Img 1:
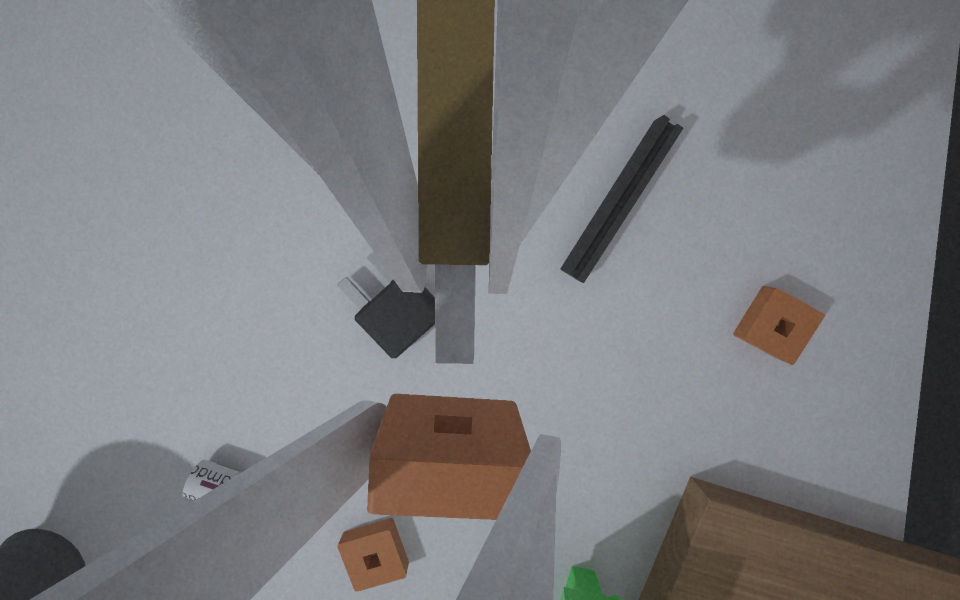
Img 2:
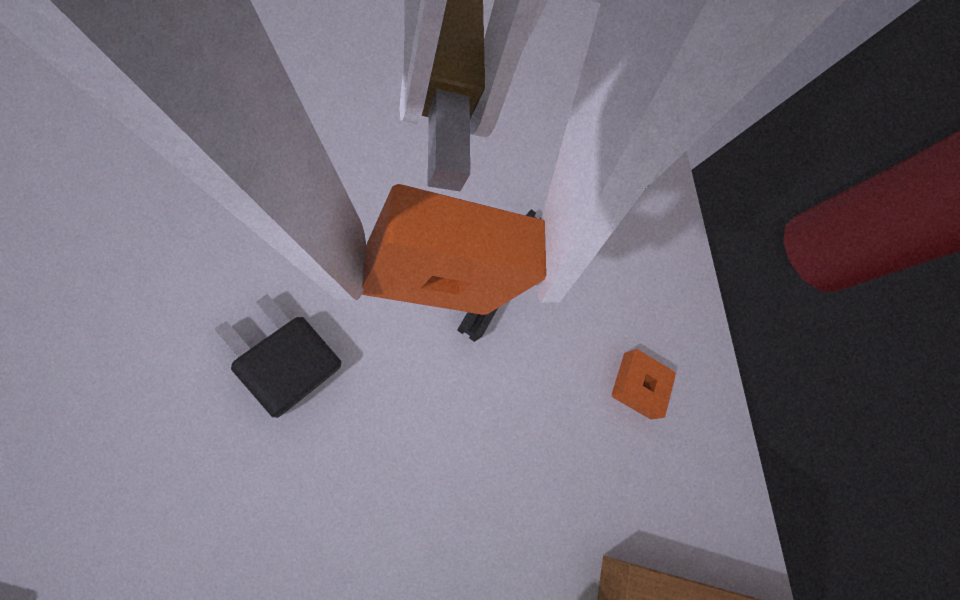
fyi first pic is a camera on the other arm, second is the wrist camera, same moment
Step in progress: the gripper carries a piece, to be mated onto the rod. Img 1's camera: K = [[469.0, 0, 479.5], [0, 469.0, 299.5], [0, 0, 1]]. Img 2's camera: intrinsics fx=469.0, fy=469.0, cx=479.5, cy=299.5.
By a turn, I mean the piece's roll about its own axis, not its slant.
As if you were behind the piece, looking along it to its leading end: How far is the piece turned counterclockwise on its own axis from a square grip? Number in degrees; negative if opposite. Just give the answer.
-22
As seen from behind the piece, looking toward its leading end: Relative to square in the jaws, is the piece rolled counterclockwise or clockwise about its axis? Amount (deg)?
clockwise, 22 degrees
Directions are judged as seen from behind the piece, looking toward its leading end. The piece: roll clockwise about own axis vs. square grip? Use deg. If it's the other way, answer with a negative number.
22
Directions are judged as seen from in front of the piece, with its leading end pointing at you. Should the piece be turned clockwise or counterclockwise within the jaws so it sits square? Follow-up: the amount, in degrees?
clockwise, 22 degrees
